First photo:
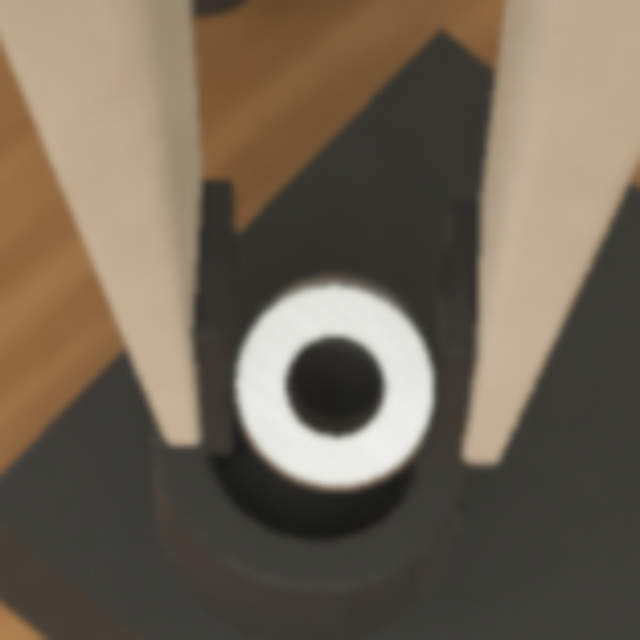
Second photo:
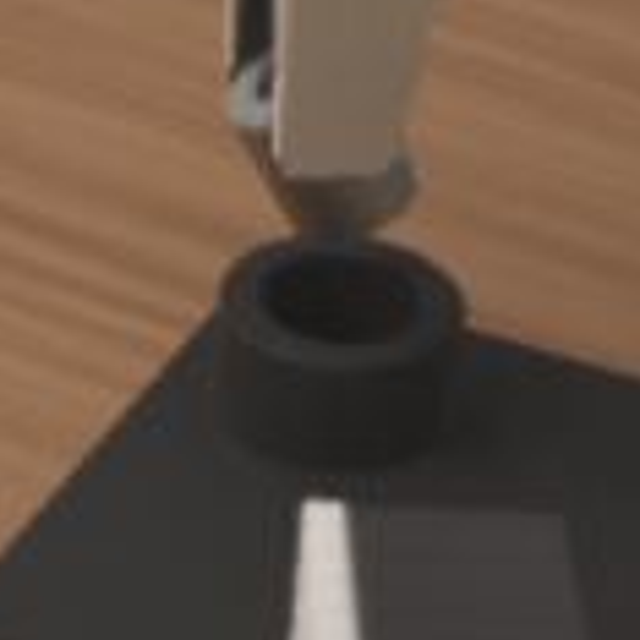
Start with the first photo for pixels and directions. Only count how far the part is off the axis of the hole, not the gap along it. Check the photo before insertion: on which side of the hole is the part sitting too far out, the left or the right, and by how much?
The right, 0.9 mm

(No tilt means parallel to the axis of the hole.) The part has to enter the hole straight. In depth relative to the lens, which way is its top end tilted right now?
Toward the lens
